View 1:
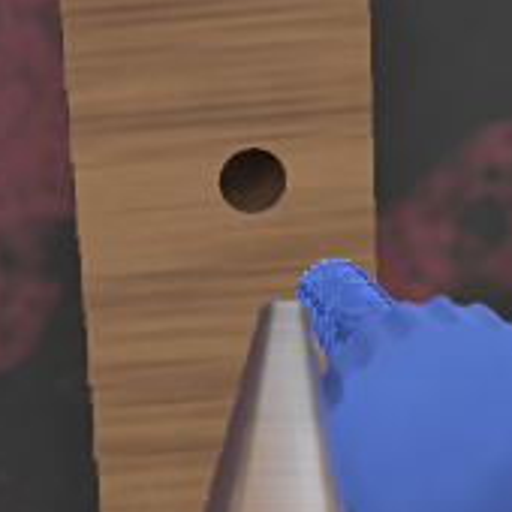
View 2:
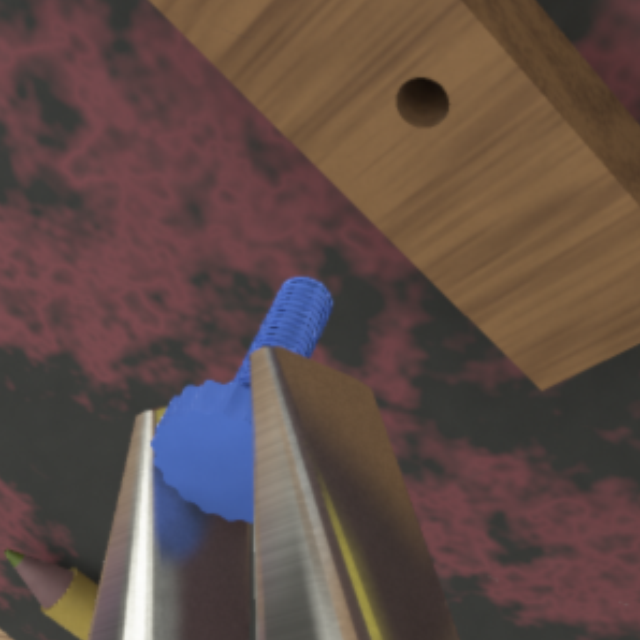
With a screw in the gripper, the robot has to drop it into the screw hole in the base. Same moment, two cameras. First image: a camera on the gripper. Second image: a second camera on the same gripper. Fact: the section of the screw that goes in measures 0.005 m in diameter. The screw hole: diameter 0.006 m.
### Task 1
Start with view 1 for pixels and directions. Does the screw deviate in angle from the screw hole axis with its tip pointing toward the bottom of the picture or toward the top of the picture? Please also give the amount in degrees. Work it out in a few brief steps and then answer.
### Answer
Tip at (333, 295)
20 mm back along its center line: (438, 427)
If it were straight, that would be at (423, 433)
The difference has a component of 6.2 px toward the top of the picture
At about 19.32 px/mm, that's 6.2 / 19.32 = 0.3 mm
Its back end leans asin(0.3 / 20) = 1° that way, so its tip points toward the bottom of the picture
Final answer: 1° down
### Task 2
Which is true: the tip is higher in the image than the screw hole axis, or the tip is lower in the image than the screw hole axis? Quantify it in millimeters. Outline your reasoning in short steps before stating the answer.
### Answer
Tip at (333, 295), screw hole at (252, 181)
Gap along the axis ≈ 36.2 mm
Pushed straight in, it lands at (244, 159)
Its miss has a component of 21.6 px toward the top of the picture
Scale that way ≈ 10.99 px/mm
Offset = 21.6 / 10.99 = 2.0 mm
Final answer: 2.0 mm higher
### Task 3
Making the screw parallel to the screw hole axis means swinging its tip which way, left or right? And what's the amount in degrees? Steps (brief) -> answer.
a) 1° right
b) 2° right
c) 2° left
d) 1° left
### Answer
Tip at (333, 295)
20 mm back along its center line: (438, 427)
If it were straight, that would be at (423, 433)
The difference has a component of 14.5 px right
At about 20.87 px/mm, that's 14.5 / 20.87 = 0.7 mm
Its back end leans asin(0.7 / 20) = 2° that way, so its tip points left
Final answer: b
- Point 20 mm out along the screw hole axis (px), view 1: (295, 248)
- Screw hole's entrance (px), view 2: (422, 103)
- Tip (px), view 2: (306, 298)
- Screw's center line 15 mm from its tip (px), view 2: (252, 411)
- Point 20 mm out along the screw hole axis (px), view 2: (375, 206)
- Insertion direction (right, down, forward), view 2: [0.32, -0.73, 0.60]
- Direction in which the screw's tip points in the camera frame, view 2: [0.31, -0.71, 0.63]
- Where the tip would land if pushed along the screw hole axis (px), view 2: (405, 93)
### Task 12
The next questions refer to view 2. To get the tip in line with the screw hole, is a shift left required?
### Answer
No
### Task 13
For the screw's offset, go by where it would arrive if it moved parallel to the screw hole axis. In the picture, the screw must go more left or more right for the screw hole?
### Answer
More right
